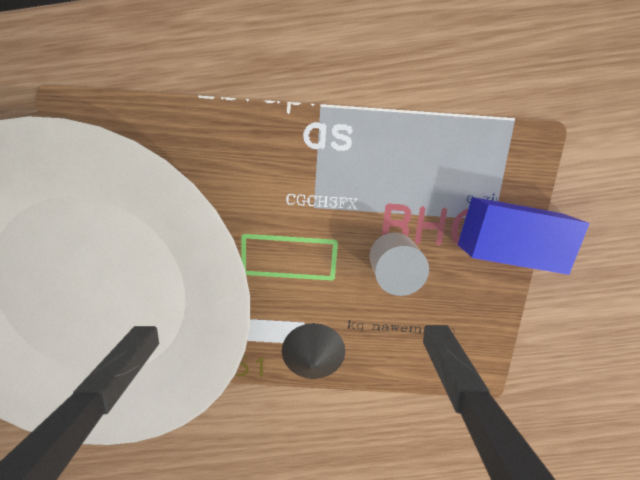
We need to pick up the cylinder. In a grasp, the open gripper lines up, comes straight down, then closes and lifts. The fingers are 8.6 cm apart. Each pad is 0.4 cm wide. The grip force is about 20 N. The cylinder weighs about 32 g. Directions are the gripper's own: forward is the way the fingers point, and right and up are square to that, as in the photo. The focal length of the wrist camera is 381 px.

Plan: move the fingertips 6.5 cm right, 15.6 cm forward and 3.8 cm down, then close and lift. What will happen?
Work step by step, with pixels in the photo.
Open fingertips: (337, 270) and (453, 269)
Their height above the table: 1.6 cm
Way in: clear.
The fingers overlap it by 1.8 cm from their tips.
Width at the pads: 3.5 cm
Once gripped, the pads press on it about 10° from head-on.
Weight: about 32 g
Center of mass: (397, 263), 0.6 cm horizontally from the middle of where it's gripped
The pads can hold that.
Answer: It's held firmly, and lifts cleanly.

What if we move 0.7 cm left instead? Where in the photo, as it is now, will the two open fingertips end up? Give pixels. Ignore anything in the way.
(138, 335) and (402, 334)

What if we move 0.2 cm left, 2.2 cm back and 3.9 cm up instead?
(92, 238) and (450, 236)

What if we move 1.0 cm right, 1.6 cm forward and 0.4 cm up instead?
(204, 301) and (441, 300)
